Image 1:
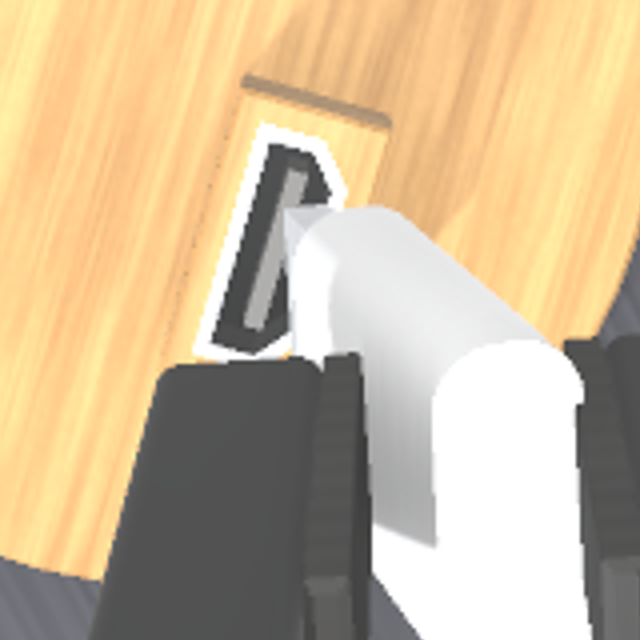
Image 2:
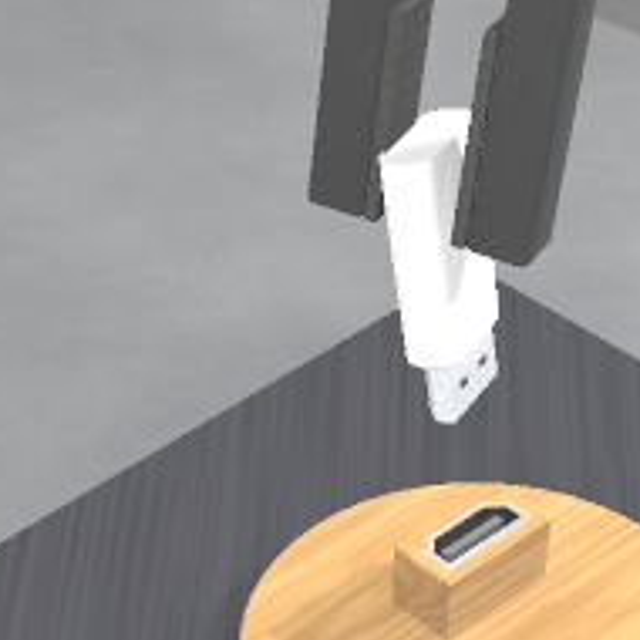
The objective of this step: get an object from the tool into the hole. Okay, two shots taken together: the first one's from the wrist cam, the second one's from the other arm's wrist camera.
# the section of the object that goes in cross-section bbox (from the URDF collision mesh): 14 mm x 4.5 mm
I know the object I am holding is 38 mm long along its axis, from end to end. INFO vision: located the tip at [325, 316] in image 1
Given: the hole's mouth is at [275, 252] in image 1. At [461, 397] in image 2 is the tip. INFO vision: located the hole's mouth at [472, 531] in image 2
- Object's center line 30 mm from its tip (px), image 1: [464, 468]
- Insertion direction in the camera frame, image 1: [-0.09, -0.05, 0.99]
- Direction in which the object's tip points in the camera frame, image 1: [-0.31, -0.14, 0.94]
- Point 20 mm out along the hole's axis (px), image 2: [479, 423]
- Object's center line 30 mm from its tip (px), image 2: [435, 196]
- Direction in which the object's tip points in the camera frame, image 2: [0.22, 0.83, 0.51]
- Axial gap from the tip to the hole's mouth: 23.0 mm
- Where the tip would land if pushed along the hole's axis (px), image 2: [454, 522]
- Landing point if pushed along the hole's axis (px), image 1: [322, 258]
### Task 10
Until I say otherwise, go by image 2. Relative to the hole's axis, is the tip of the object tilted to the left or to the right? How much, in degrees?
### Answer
Right, 9.4°
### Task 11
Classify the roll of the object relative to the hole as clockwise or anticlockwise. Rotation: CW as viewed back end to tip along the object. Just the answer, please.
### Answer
Anticlockwise
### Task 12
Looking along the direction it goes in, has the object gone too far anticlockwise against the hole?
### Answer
Yes
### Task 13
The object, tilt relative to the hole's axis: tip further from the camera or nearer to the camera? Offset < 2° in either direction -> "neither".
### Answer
Nearer
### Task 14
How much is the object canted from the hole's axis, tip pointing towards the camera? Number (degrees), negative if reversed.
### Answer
10.4
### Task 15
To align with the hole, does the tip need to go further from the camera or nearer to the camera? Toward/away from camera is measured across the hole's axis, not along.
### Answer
Nearer
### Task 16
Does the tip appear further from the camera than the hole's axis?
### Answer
Yes
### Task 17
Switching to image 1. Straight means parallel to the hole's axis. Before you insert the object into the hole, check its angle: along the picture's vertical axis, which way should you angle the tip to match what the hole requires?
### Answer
Down
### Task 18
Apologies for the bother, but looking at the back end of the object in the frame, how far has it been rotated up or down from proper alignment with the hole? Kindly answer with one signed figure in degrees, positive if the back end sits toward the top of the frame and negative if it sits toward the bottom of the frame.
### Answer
-5.2°
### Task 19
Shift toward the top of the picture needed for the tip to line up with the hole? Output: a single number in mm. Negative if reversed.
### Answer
0.5
